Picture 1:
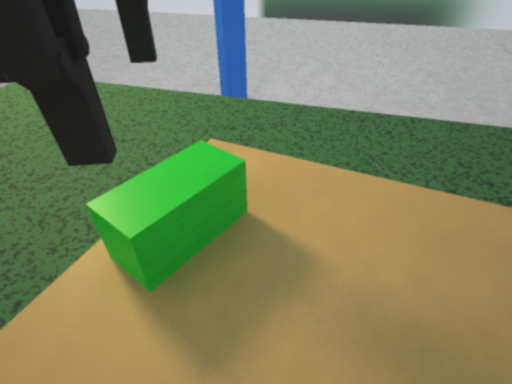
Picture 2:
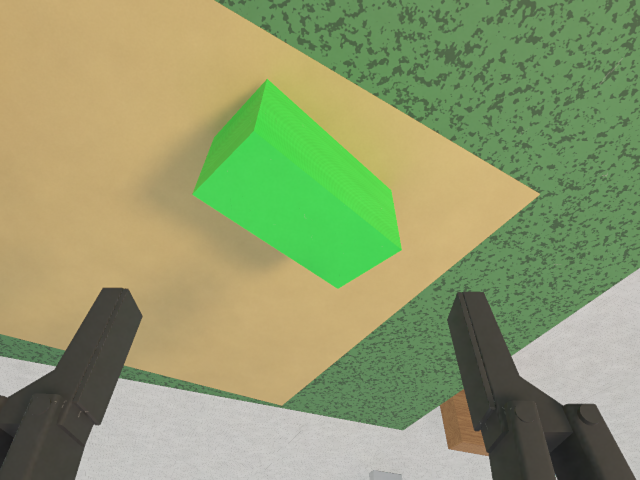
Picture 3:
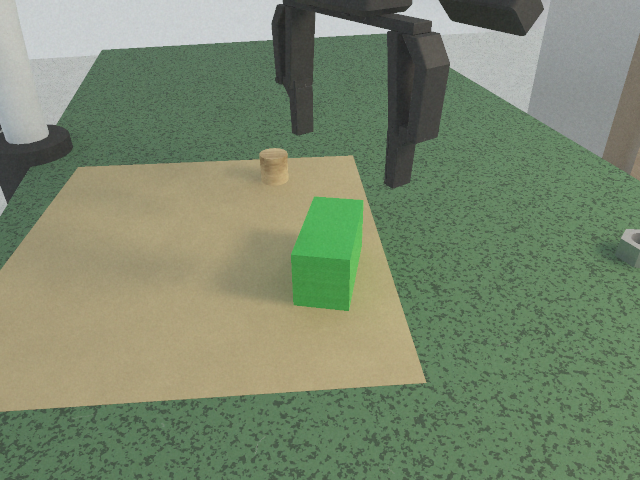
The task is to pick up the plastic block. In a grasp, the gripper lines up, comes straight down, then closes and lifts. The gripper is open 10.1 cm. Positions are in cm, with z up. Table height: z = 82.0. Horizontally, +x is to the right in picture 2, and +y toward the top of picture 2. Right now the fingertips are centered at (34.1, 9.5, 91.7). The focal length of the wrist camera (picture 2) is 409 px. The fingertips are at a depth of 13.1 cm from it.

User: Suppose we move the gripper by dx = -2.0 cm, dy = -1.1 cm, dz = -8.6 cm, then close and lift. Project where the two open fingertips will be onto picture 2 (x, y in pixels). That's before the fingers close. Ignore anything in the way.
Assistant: (161, 172) and (367, 174)

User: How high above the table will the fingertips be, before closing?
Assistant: 1.1 cm

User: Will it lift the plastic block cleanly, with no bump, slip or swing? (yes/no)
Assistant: no

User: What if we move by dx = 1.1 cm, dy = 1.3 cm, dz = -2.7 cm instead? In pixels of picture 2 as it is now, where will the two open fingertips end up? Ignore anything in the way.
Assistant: (181, 216) and (474, 219)

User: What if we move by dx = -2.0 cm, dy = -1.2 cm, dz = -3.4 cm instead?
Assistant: (126, 251) and (377, 254)

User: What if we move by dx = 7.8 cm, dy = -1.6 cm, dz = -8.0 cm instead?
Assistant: (361, 190) and (571, 192)

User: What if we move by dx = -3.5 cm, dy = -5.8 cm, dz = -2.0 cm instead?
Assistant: (115, 342) and (336, 345)

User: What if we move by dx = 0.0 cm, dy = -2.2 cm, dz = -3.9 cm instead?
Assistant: (183, 259) and (420, 262)

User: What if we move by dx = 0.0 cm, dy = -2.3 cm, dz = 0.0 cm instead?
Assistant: (156, 341) and (436, 344)

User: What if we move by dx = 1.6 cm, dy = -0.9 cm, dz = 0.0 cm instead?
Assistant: (193, 319) and (494, 323)

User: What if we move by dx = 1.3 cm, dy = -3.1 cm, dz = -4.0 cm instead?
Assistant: (217, 271) and (446, 274)
